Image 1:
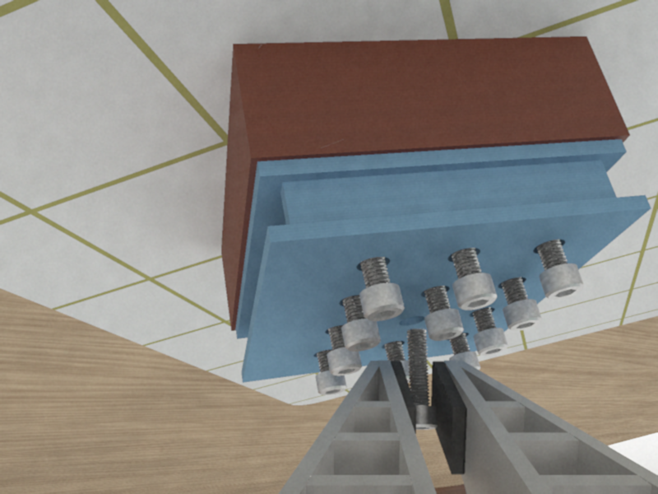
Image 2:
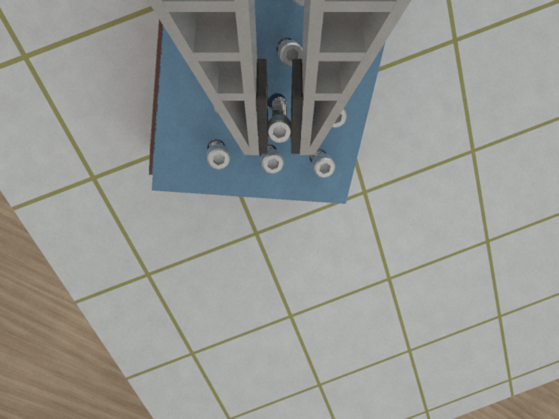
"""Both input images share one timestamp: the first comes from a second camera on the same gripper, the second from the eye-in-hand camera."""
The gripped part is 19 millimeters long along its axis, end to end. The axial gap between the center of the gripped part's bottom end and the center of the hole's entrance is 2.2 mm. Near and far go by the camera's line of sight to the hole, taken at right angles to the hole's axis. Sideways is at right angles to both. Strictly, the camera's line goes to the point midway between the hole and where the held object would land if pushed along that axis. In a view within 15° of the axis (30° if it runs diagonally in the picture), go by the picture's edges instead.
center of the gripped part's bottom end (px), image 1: [416, 330]
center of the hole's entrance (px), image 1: [412, 320]
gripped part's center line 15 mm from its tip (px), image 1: [420, 407]
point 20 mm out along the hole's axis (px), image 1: [436, 420]
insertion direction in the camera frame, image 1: [-0.18, -0.89, 0.41]
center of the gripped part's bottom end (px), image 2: [279, 103]
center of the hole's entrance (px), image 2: [276, 102]
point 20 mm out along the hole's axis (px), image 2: [290, 127]
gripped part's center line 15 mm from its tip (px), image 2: [279, 125]
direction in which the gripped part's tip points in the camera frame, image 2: [0.00, -0.54, 0.84]
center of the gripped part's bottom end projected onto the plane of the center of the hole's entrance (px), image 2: [278, 100]
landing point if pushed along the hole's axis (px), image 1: [413, 319]
